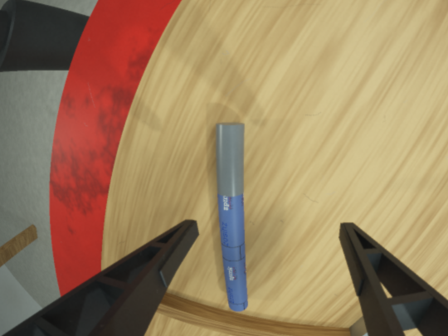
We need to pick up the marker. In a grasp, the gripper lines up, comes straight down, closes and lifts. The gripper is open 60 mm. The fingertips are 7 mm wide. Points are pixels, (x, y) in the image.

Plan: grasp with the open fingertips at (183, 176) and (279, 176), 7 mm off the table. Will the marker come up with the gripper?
Yes
